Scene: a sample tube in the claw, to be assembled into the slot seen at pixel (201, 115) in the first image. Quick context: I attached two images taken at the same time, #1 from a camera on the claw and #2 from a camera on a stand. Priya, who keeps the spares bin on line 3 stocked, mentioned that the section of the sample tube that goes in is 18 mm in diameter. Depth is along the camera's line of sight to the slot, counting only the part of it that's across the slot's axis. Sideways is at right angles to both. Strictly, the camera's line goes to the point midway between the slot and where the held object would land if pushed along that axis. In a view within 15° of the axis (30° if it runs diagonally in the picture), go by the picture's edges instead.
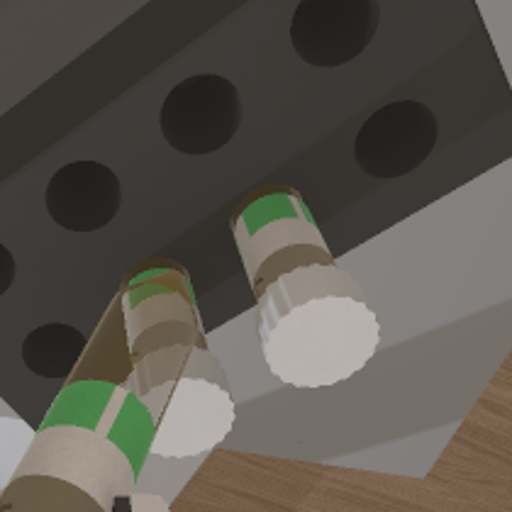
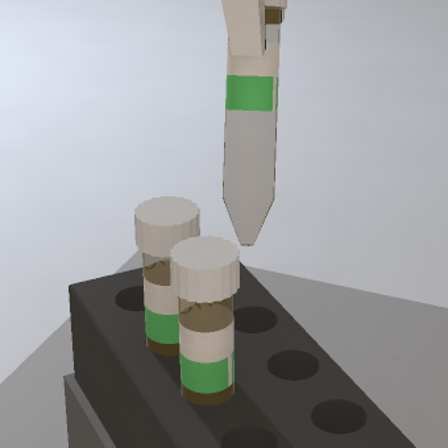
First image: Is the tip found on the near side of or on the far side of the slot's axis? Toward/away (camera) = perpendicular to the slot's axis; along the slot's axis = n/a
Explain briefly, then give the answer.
The first image: tip at (174, 279), slot at (201, 115)
The second image: tip at (246, 245), slot at (293, 364)
Let g be the gap along the axis, d the offset away from the first image's camera, and s the offset to the right in the first image
s ≈ -15.3 mm
In the first image it looks 27.2 mm out along the axis: 0.4 g + 0.91 d + 0.08 s = 27.2
In the second image it looks 40.1 mm out along the axis: 0.83 g - 0.12 d - 0.55 s = 40.1
Solving: g = 40.1 mm, d = 13.6 mm
Final answer: Far side

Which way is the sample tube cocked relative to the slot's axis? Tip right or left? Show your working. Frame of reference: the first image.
Tip at (174, 279)
50 mm back along its center line: (96, 435)
If it were straight, that would be at (212, 440)
The difference has a component of 109.1 px left
At about 6.08 px/mm, that's 109.1 / 6.08 = 17.9 mm
Its tail end leans asin(17.9 / 50) = 21° that way, so its tip points right
Final answer: Right
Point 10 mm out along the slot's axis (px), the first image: (208, 133)
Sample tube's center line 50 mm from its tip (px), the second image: (251, 100)
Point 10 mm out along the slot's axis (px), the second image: (293, 340)
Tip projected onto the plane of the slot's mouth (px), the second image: (247, 344)
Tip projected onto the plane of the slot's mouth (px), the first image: (152, 190)
